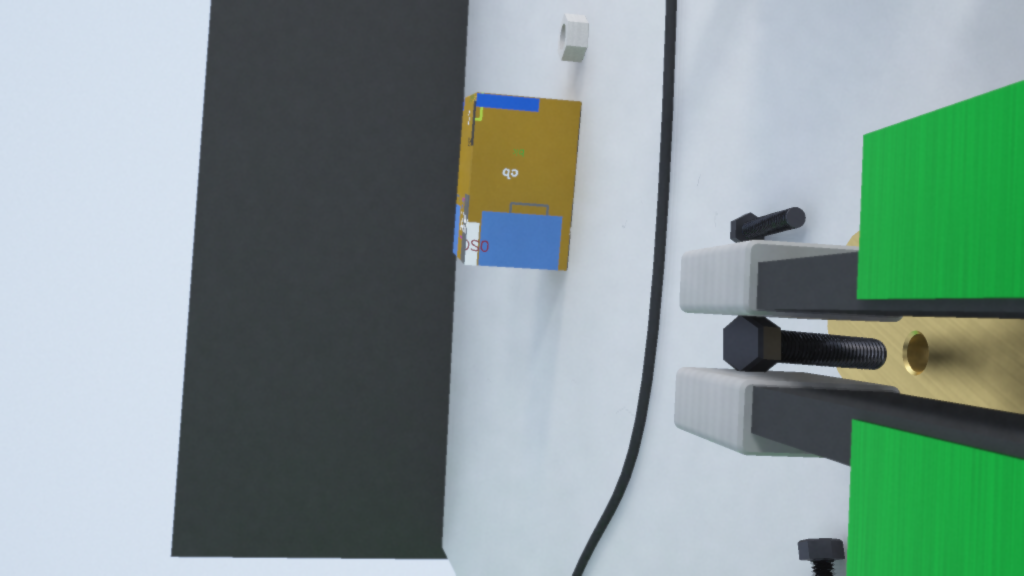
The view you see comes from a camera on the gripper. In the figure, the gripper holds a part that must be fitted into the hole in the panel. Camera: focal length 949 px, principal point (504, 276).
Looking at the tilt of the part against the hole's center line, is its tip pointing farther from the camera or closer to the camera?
Farther
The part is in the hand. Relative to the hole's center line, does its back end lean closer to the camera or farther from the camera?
Closer
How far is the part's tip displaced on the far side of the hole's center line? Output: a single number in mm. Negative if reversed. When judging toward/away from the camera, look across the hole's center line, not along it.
+5
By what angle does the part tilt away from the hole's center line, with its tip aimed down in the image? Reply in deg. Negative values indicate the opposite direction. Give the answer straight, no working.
+1
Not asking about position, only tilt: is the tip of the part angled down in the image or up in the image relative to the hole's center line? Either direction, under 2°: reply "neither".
neither
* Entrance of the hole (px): (915, 352)
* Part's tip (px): (874, 354)
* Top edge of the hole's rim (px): (915, 333)
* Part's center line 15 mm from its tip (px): (808, 348)
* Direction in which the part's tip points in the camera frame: [0.86, 0.10, 0.51]
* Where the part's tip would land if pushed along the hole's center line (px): (898, 355)
